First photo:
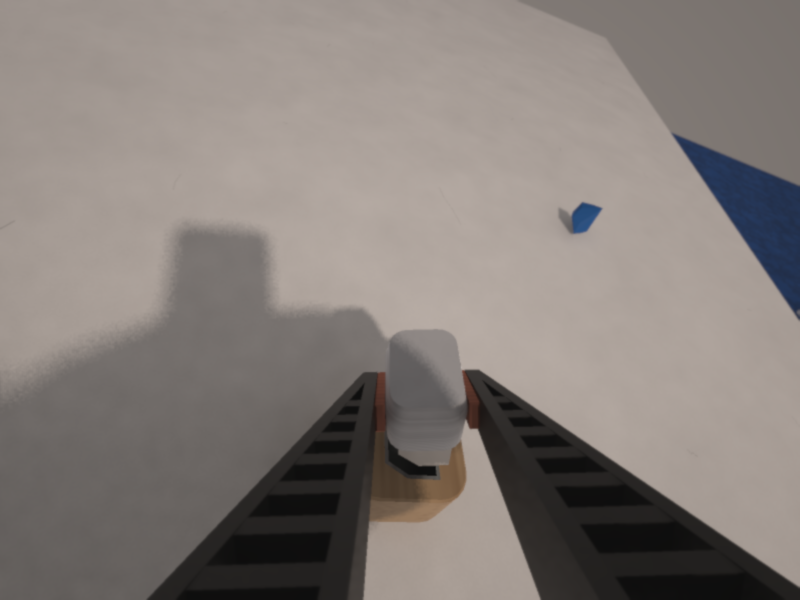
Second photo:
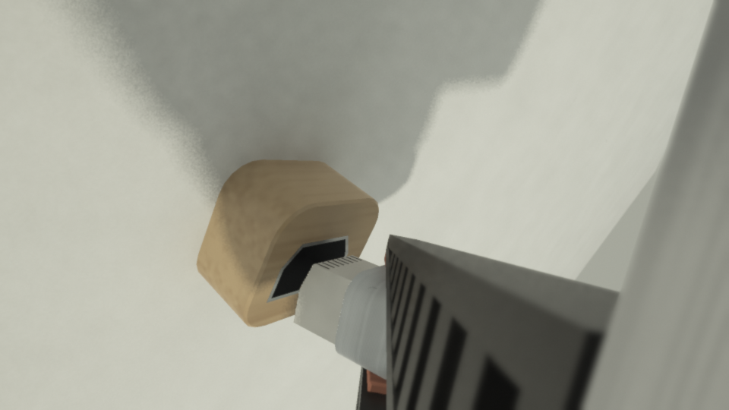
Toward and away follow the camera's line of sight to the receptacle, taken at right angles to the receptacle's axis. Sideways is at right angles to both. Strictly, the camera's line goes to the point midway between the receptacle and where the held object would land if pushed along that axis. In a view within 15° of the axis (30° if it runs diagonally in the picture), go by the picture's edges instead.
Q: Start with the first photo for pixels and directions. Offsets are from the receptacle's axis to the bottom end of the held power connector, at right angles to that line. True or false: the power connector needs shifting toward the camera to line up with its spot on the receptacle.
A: True
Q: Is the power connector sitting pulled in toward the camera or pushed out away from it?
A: Pushed out away from the camera, 1 mm.
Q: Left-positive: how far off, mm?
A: -1 mm
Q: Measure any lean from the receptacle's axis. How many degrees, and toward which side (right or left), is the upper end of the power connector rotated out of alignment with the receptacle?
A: 15° to the left
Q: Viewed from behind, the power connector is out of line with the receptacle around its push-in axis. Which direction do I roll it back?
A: Counterclockwise
